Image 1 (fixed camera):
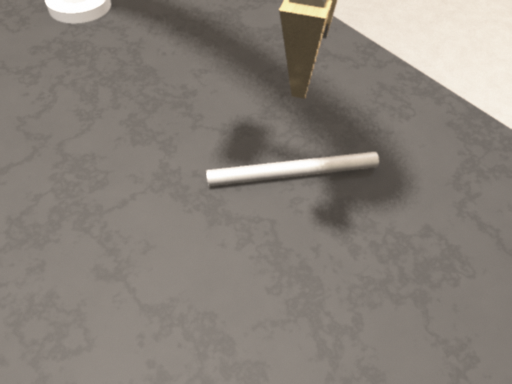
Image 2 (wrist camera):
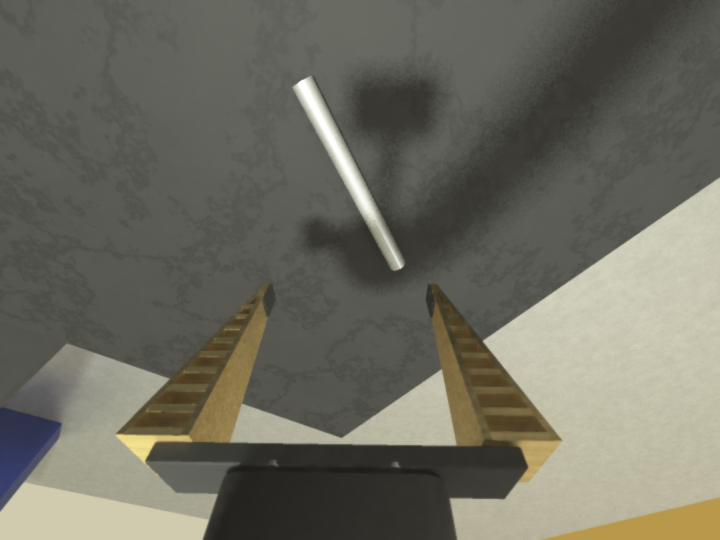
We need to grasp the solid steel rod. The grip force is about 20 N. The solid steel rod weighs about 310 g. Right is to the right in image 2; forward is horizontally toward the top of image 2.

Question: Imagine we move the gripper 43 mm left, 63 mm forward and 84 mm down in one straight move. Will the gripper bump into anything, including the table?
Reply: No
